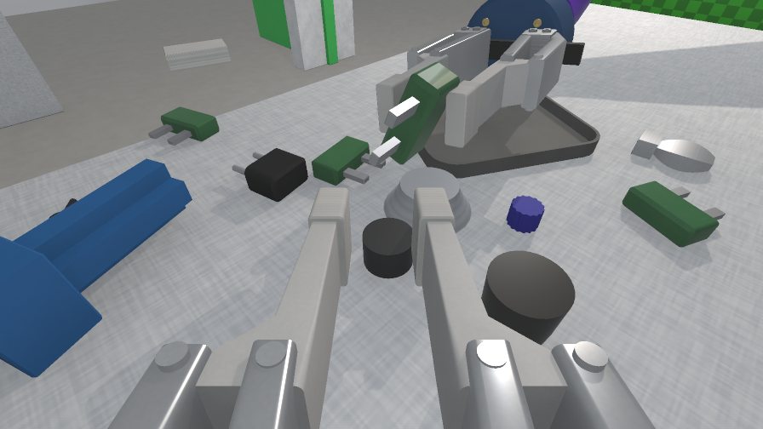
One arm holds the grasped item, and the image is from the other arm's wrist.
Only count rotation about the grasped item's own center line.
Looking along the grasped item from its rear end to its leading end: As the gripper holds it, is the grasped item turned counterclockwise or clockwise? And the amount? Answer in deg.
counterclockwise, 28 deg
